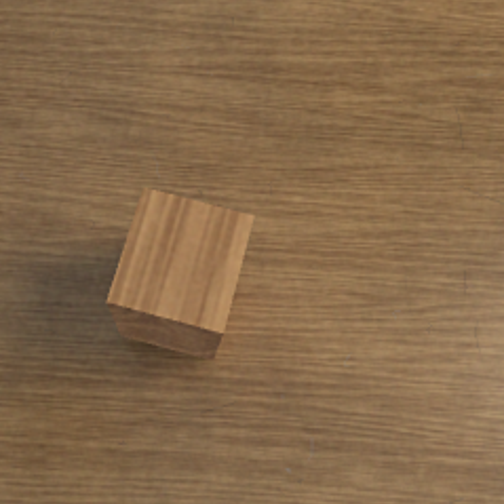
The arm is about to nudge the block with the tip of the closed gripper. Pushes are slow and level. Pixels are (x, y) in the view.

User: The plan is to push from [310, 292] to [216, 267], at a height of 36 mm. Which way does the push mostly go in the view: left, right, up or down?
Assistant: left

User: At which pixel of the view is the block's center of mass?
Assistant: [181, 281]

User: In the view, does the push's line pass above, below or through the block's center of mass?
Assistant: Above it

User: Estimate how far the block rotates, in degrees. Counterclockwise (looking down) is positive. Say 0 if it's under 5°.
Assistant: 24
